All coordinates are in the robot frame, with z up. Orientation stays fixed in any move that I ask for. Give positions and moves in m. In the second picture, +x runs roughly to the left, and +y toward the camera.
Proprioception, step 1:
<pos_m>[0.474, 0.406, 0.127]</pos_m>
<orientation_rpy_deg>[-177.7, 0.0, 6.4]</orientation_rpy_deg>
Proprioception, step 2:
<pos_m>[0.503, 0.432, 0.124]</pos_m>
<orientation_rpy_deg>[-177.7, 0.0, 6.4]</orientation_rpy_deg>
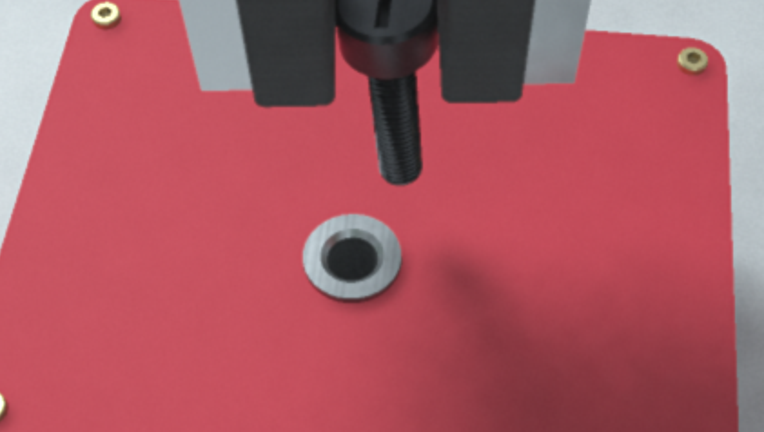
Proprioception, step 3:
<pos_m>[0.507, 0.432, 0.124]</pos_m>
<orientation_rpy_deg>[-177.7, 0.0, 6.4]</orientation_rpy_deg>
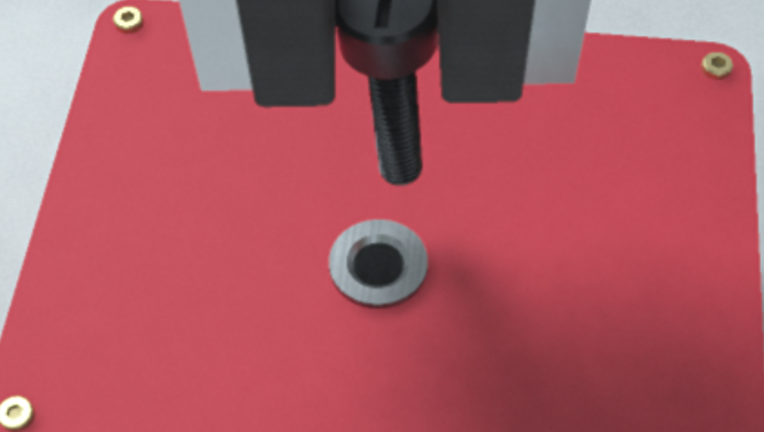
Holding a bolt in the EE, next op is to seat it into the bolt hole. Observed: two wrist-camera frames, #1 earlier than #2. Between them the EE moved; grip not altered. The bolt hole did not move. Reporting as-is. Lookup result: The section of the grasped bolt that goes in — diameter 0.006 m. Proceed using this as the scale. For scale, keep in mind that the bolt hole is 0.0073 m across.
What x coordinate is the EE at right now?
0.507
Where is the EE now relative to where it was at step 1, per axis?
[0.033, 0.026, -0.003]
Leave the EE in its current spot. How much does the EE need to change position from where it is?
[0.000, 0.000, 0.000]
